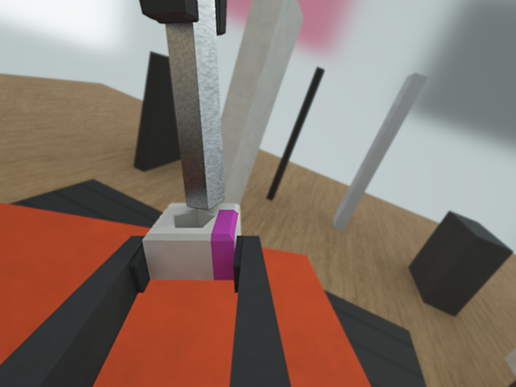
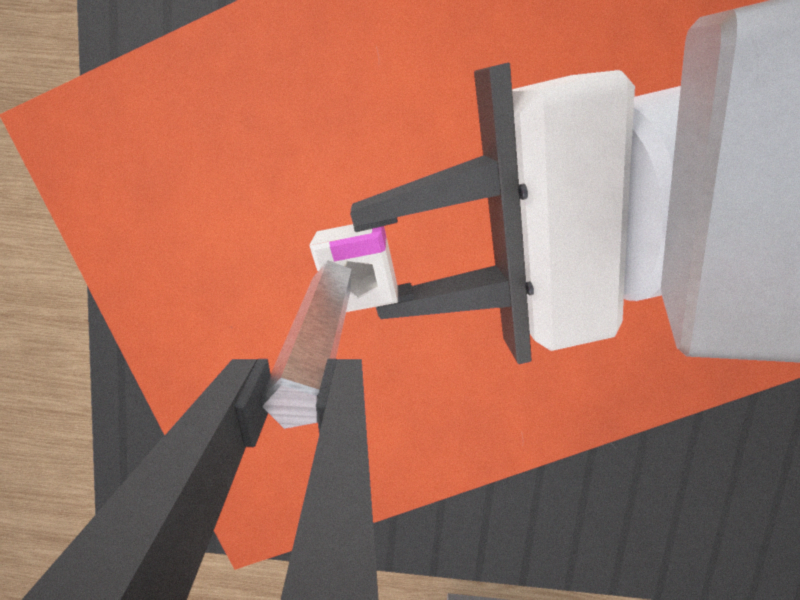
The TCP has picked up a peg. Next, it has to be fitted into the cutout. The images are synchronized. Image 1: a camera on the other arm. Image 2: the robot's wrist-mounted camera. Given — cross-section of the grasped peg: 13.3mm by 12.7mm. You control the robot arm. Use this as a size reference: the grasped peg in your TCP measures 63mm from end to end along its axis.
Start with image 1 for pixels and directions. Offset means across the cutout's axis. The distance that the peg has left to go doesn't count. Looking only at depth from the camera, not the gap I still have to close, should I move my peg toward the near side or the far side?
Toward the near side.
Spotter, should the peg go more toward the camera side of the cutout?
Yes
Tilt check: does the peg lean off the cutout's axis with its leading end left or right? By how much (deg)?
0 degrees
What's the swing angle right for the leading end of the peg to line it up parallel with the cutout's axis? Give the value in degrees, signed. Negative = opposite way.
0
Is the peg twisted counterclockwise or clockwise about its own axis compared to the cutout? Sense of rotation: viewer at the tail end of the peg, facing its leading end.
clockwise
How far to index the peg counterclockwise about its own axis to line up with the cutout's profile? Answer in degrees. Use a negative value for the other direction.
+16
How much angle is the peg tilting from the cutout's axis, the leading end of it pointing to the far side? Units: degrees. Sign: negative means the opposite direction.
0
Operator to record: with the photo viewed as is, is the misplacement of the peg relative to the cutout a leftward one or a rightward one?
Rightward
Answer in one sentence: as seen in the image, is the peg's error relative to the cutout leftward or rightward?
Its error is rightward.
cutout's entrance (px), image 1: (192, 218)
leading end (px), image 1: (205, 203)
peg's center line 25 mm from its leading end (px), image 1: (199, 131)
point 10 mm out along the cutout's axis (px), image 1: (189, 190)
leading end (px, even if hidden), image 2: (334, 277)
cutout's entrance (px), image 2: (358, 279)
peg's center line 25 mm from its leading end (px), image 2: (322, 314)
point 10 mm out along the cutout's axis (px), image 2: (356, 291)
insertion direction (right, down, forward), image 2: [-0.01, -0.46, 0.89]
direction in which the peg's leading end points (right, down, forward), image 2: [-0.01, -0.46, 0.89]
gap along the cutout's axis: 2.0 mm
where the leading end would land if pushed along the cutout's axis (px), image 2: (335, 275)
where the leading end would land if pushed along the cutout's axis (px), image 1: (205, 208)
